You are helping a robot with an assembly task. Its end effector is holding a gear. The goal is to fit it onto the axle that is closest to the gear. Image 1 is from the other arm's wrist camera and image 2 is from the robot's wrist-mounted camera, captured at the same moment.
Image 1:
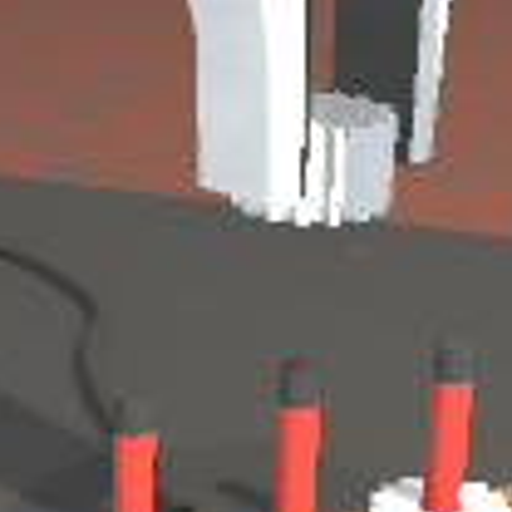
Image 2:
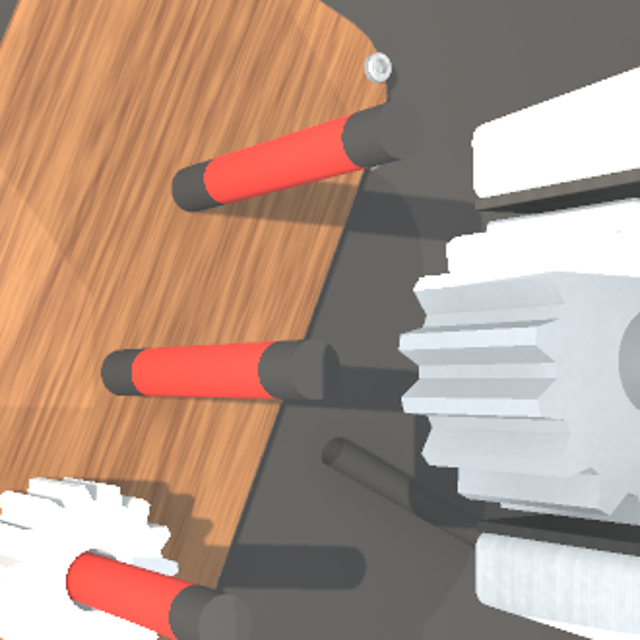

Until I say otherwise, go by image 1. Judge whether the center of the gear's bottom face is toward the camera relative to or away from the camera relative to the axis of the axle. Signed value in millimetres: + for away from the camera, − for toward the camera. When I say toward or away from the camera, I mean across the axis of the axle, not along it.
0
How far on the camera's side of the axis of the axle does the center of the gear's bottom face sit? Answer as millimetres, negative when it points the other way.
0
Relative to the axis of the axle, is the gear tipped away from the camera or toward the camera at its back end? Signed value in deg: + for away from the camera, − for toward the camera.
0
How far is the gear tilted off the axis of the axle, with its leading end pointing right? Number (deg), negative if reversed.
0
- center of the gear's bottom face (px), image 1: [310, 200]
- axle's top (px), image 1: [300, 367]
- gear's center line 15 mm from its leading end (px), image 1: [314, 115]
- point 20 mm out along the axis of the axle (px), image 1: [305, 263]
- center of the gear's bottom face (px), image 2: [512, 364]
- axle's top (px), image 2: [315, 369]
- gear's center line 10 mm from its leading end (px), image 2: [598, 362]
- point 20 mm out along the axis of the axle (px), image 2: [431, 367]
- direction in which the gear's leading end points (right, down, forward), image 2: [-0.40, -0.02, 0.91]
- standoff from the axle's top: 32 mm
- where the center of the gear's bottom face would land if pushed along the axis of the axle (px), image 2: [311, 368]
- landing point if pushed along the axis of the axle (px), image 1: [302, 368]
